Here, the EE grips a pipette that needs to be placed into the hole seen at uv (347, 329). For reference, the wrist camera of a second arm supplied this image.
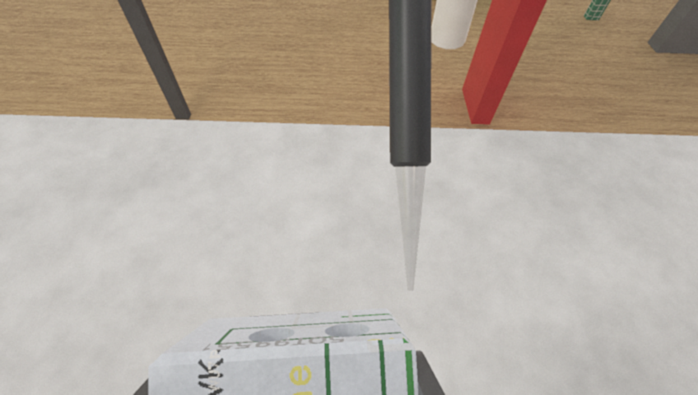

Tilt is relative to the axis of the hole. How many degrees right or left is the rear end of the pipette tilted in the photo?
3° right.
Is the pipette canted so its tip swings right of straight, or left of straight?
Left
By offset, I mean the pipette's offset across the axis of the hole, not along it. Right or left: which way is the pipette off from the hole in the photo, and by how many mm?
Right, 14 mm
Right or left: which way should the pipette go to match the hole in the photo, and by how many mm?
Left, 14 mm
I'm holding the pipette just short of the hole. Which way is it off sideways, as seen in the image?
Right.
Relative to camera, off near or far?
Far
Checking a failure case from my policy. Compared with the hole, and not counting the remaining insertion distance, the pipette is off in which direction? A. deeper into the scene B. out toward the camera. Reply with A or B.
A
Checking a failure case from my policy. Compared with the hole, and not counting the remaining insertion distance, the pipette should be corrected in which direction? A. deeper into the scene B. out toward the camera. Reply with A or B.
B
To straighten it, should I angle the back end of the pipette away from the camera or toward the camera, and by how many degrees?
Away from the camera, 8 degrees
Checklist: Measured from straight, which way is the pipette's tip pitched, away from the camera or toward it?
The tip is pitched 8° away from the camera.
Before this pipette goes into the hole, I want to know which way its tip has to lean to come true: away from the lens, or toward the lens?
Toward the lens
